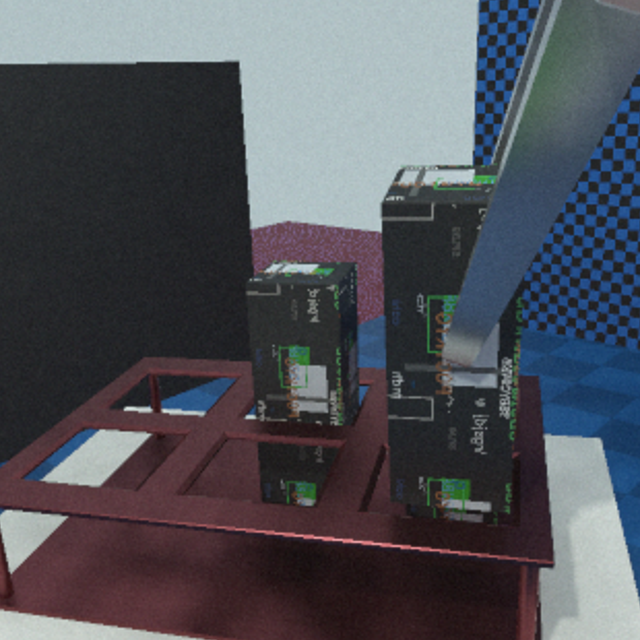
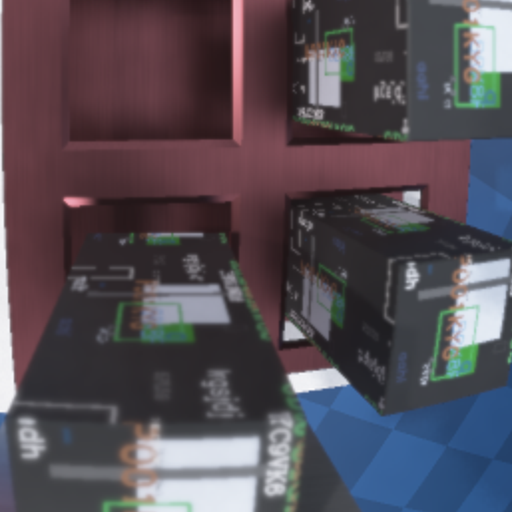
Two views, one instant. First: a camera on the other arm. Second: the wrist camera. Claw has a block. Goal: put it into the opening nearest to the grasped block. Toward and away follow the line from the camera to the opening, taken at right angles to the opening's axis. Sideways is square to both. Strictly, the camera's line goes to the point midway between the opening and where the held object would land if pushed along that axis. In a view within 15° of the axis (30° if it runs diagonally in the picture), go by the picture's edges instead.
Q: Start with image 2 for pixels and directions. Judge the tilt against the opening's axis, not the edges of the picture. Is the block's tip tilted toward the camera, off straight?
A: No.
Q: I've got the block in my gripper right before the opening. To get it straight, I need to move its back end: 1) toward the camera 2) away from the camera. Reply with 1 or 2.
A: 2
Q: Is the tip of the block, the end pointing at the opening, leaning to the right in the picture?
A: Yes
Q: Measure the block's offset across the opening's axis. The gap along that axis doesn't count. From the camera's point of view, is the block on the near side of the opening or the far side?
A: The far side.
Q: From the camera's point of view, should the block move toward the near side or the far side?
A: Toward the near side.
